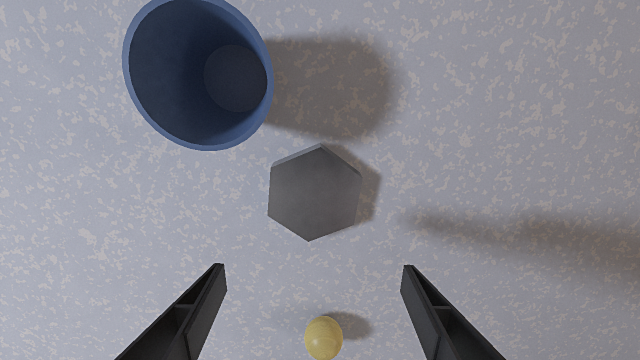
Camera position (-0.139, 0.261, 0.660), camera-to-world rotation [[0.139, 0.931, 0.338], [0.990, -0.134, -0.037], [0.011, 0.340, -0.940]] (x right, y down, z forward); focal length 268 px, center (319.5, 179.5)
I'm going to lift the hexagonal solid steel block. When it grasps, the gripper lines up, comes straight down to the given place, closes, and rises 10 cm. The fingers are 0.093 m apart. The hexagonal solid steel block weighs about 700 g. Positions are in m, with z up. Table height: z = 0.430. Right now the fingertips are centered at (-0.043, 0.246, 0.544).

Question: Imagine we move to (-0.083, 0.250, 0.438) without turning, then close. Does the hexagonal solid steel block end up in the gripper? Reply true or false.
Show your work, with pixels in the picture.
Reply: Open fingertips: (258, 153) and (368, 155)
Their height above the table: 0.008 m
Way in: clear.
The fingers overlap it by 0.009 m from their tips.
They meet a corner or a slope.
That's too steep for friction to hold.
Answer: false

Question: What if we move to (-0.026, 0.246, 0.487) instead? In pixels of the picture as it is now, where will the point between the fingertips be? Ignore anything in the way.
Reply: (318, 244)

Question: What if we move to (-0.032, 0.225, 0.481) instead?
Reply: (290, 236)
